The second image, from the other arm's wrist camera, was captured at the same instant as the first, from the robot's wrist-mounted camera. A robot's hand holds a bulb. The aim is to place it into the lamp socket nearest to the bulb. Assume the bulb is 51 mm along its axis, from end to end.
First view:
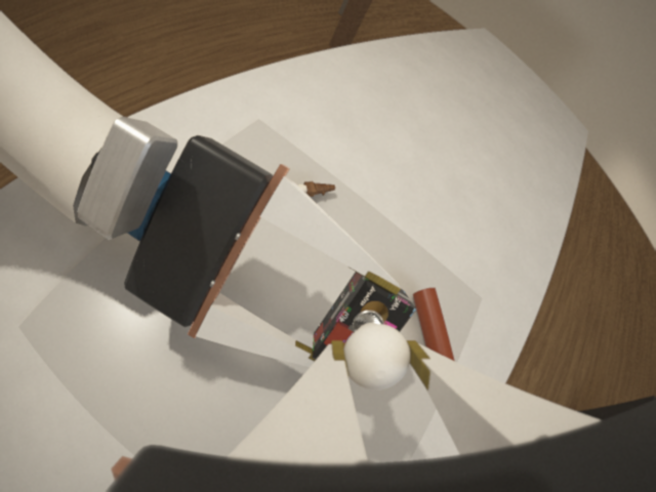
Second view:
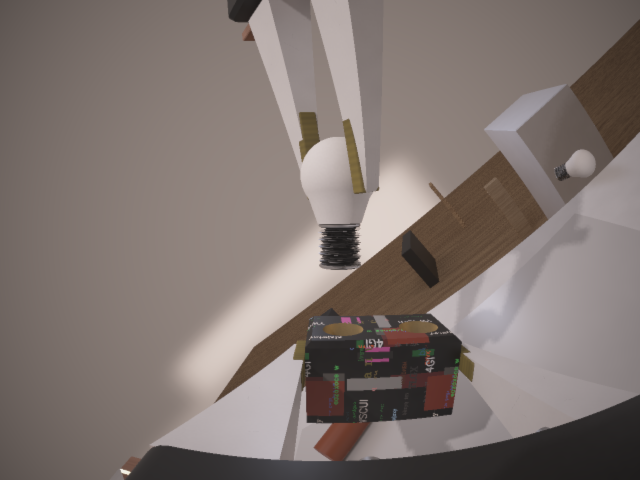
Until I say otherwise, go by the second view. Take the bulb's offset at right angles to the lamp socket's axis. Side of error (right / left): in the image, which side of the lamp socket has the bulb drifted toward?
Left

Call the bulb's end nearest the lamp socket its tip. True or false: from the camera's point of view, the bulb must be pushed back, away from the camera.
True

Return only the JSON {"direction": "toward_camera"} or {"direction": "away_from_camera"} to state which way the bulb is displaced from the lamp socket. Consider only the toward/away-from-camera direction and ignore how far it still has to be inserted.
{"direction": "toward_camera"}
